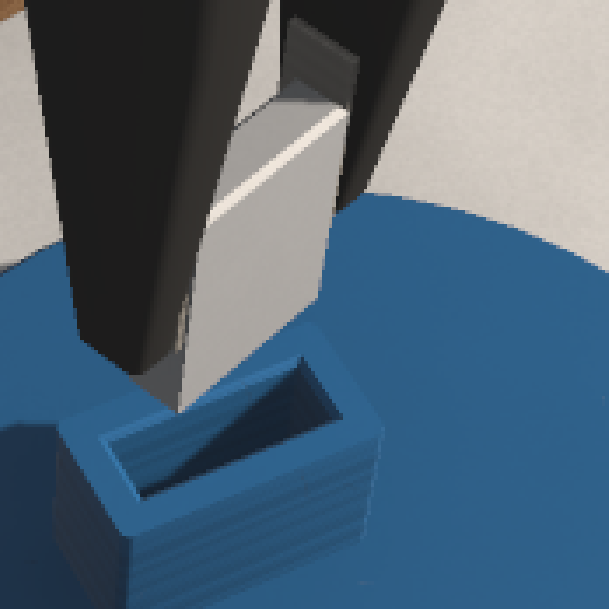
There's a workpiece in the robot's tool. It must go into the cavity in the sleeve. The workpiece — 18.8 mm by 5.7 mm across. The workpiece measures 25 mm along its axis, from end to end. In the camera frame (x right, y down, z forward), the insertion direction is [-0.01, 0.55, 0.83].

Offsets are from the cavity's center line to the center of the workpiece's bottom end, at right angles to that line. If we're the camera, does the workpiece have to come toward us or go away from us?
toward us
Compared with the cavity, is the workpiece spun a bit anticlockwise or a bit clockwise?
anticlockwise
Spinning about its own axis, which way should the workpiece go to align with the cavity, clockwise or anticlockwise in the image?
It should go clockwise.
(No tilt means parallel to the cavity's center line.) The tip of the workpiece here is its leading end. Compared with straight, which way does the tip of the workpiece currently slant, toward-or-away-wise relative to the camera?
Toward the camera
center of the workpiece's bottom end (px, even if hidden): (224, 342)
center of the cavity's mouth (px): (221, 427)
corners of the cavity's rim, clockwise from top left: (107, 438), (298, 361), (333, 415), (142, 494)
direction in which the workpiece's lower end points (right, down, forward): [-0.03, 0.60, 0.80]
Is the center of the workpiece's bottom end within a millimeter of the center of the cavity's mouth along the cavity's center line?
no
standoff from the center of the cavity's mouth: 12.1 mm
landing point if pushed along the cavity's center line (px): (215, 420)
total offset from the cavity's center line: 0.9 mm
